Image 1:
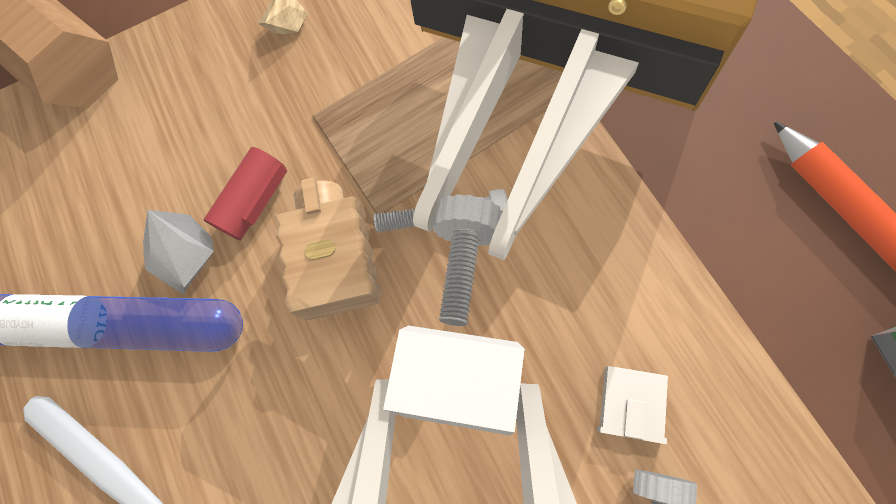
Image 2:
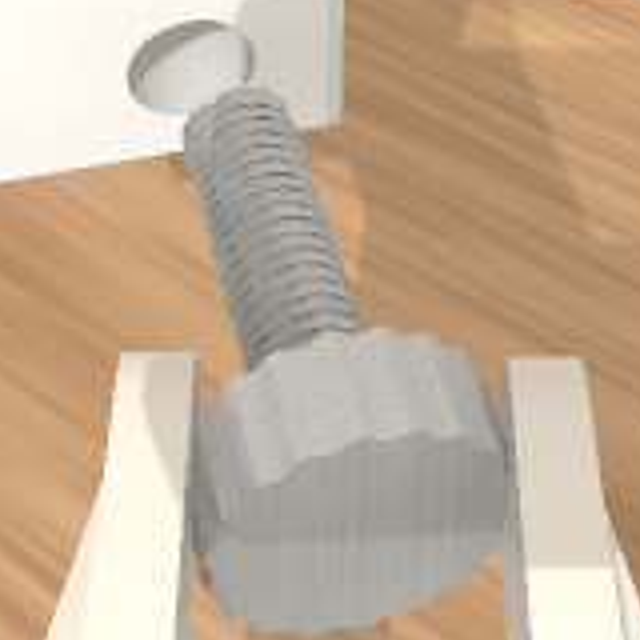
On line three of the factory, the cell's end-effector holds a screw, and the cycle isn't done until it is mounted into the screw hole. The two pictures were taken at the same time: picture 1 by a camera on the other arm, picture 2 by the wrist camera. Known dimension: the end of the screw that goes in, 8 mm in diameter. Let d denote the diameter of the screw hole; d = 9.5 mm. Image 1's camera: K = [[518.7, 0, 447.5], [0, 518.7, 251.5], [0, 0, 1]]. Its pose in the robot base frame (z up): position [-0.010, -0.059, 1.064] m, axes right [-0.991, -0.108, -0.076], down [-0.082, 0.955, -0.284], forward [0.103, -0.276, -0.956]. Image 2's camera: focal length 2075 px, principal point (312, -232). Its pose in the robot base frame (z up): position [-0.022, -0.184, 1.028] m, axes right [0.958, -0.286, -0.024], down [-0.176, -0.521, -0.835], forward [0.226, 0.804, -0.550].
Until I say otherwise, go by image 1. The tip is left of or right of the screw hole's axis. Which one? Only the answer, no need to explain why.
Left
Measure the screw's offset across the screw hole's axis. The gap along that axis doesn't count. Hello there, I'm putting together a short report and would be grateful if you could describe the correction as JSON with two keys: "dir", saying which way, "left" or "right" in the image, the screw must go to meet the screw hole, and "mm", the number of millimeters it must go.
{"dir": "right", "mm": 1.9}
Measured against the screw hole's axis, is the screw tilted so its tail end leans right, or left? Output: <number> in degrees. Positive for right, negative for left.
-1
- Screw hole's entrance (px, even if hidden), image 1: (456, 346)
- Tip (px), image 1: (453, 322)
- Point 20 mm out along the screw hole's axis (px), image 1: (468, 273)
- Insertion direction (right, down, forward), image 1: [-0.17, 0.93, -0.34]
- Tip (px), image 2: (235, 125)
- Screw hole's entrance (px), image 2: (191, 68)
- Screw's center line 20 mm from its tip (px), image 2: (307, 356)
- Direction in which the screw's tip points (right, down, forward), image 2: [-0.25, -0.59, 0.77]
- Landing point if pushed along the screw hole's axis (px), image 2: (217, 64)
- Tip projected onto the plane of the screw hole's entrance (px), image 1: (449, 345)
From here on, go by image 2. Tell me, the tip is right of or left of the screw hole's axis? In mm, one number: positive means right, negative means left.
1.9
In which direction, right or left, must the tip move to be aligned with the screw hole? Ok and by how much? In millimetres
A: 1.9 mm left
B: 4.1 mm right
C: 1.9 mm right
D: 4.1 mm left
A
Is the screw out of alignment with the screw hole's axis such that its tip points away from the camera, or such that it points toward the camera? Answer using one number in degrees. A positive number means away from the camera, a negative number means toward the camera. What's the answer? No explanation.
0
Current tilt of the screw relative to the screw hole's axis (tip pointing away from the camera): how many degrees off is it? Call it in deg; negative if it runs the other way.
0
